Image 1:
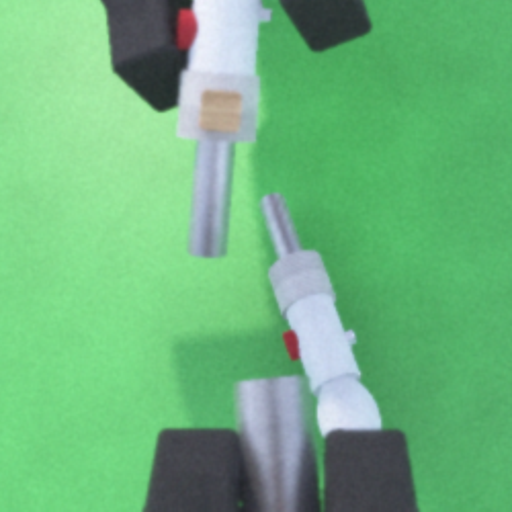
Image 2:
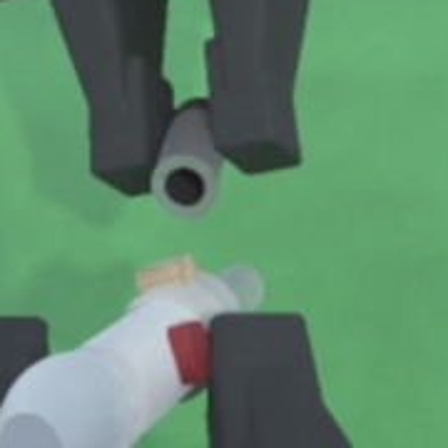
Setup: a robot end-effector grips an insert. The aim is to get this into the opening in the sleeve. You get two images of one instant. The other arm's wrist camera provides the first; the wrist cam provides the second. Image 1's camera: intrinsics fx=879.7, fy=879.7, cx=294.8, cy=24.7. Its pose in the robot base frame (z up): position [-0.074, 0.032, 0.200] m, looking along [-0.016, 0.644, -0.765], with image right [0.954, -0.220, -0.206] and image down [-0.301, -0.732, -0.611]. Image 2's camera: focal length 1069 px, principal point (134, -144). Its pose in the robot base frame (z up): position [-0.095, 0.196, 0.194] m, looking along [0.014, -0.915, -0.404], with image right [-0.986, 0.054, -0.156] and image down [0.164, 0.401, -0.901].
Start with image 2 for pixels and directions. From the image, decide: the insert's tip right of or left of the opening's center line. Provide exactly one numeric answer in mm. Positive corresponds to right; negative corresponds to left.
+10.5

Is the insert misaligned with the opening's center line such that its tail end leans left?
yes

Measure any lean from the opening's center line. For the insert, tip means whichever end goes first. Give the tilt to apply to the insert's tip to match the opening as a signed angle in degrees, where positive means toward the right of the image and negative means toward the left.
-17°

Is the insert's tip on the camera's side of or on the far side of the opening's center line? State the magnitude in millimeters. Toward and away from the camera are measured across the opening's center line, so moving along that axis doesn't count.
far side, 2.6 mm

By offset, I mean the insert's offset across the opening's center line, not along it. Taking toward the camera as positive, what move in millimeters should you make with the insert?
2.6 mm

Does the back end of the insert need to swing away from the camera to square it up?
Yes
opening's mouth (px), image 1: (271, 379)
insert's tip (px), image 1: (206, 254)
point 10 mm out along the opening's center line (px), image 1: (265, 298)
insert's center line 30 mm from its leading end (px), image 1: (223, 46)
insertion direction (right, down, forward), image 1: [0.09, 0.92, -0.39]
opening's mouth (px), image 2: (184, 186)
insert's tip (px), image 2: (242, 286)
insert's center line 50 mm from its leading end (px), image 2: (62, 428)
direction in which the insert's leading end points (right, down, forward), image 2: [0.41, 0.12, 0.91]
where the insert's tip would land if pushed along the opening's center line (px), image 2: (251, 220)
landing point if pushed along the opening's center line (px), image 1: (213, 386)

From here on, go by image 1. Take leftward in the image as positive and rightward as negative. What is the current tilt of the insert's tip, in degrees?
8°

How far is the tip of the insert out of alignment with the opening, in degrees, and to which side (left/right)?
8 degrees, left

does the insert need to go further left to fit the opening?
no

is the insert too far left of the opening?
yes

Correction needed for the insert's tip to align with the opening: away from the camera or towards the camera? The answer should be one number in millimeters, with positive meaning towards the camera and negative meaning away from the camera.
+7.6
